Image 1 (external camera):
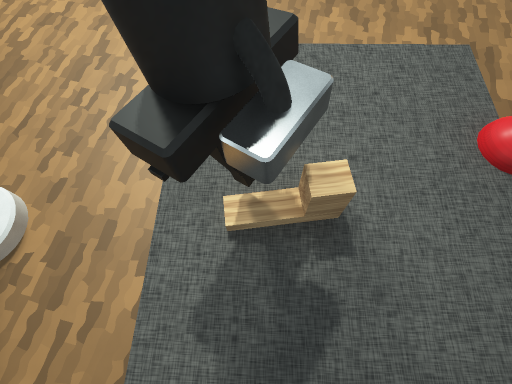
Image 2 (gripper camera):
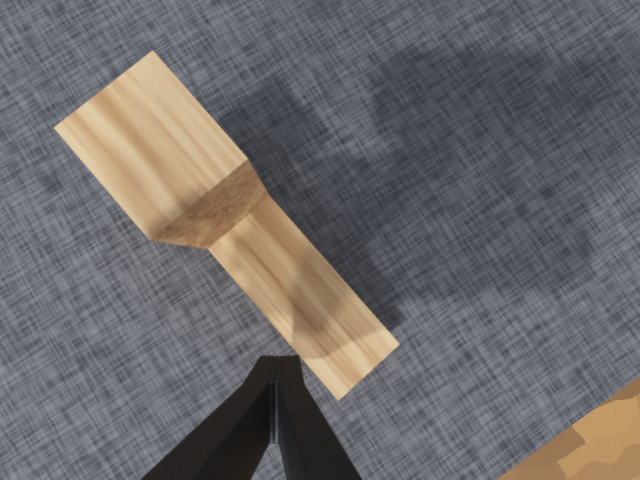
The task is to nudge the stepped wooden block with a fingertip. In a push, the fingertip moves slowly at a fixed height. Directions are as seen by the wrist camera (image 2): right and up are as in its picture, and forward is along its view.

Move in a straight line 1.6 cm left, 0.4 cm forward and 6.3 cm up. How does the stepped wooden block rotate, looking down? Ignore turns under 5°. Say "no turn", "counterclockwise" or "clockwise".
no turn

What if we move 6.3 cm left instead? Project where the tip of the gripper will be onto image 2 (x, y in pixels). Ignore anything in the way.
(86, 381)

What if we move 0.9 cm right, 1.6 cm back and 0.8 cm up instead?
(303, 379)

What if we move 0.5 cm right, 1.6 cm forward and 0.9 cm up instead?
(298, 340)
